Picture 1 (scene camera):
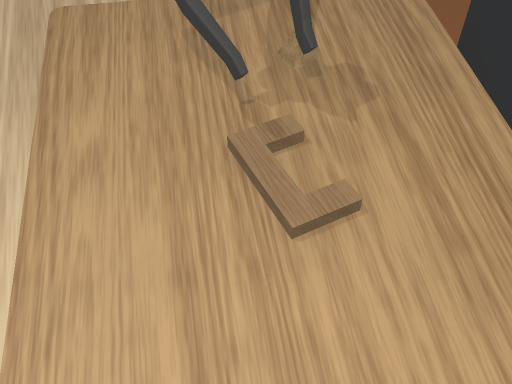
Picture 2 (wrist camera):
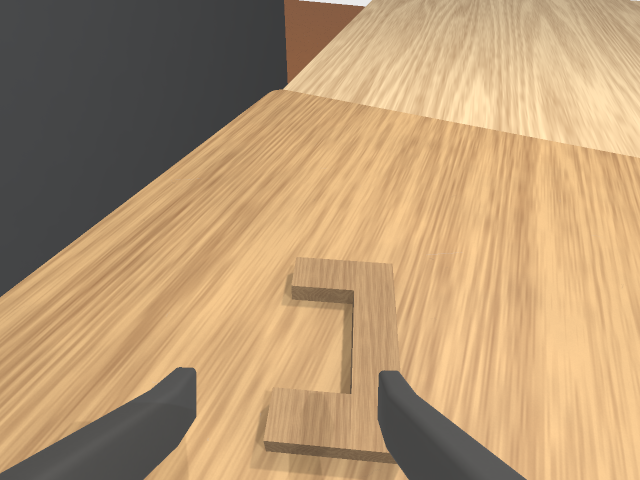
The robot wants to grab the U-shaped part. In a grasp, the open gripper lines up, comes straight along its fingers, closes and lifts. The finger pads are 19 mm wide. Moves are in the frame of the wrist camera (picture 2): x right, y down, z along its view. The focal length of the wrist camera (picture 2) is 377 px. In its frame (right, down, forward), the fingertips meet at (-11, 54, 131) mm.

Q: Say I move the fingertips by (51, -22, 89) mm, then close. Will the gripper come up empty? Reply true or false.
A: true

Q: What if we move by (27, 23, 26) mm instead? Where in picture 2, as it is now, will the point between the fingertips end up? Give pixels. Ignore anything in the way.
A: (356, 423)

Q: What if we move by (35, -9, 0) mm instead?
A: (387, 369)
